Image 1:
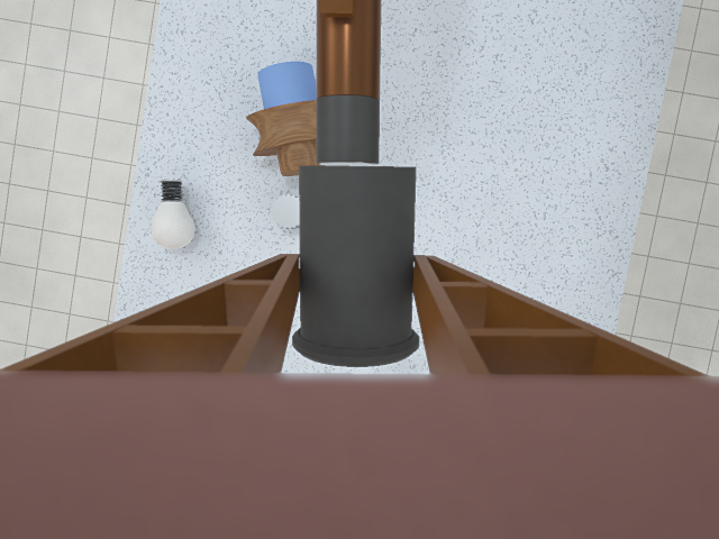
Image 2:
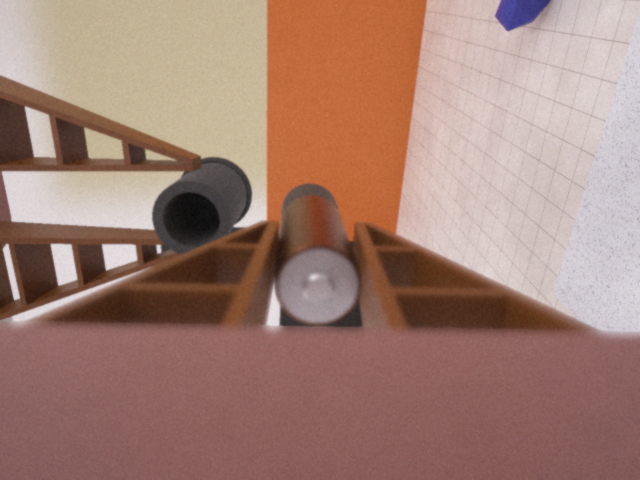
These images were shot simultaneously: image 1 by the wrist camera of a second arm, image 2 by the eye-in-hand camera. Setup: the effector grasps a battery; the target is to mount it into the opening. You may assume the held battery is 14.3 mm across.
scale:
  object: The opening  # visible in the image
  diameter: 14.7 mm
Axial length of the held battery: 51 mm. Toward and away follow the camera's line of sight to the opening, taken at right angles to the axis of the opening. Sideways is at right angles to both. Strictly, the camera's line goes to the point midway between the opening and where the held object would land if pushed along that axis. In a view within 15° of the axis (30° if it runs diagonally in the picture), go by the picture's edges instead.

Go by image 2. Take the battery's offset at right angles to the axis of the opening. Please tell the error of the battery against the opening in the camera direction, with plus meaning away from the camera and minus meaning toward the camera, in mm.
-16.9 mm

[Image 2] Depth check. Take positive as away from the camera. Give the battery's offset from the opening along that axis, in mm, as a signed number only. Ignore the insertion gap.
-16.9

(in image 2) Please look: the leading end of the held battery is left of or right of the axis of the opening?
right

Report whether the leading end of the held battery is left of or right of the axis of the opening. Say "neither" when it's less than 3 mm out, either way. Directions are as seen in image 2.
right

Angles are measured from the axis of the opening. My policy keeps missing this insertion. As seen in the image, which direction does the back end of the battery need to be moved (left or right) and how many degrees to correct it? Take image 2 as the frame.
Left, 2.4 degrees

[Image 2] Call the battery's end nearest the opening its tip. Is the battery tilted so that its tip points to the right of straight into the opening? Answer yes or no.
no
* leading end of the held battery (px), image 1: [347, 164]
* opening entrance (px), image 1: [357, 166]
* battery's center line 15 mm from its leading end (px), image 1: [348, 96]
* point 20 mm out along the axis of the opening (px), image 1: [358, 44]
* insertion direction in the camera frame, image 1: [-0.01, 0.98, 0.18]
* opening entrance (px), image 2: [191, 219]
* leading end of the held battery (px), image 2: [309, 210]
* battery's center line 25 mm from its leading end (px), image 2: [313, 239]
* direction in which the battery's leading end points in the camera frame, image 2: [-0.05, -0.31, 0.95]
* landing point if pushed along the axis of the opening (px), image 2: [309, 209]
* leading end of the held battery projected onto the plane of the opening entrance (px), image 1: [347, 166]

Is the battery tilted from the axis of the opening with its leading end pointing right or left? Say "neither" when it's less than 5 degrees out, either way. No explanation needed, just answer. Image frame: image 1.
neither

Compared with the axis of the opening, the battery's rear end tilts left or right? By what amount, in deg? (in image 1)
0.1 degrees right
